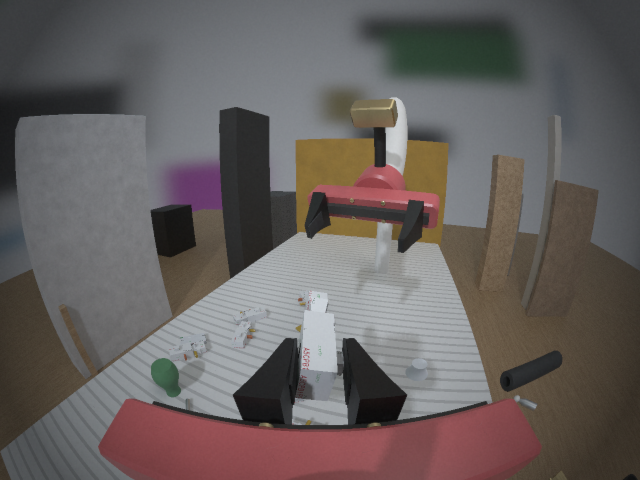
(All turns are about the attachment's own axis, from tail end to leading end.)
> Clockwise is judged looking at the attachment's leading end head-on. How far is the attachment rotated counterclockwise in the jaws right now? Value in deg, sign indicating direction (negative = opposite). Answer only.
10
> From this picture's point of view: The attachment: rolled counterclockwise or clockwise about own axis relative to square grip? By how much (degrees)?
10° clockwise
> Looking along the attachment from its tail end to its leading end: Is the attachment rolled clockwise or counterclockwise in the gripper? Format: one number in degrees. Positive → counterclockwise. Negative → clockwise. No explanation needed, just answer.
-10
